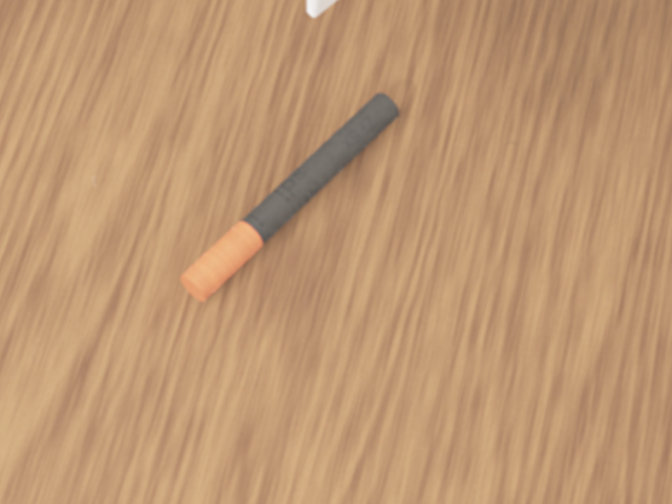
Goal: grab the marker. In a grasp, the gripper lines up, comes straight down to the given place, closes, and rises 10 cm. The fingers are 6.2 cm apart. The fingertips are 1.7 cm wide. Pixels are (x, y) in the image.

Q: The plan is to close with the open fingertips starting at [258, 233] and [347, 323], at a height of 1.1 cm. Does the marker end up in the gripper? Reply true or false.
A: false
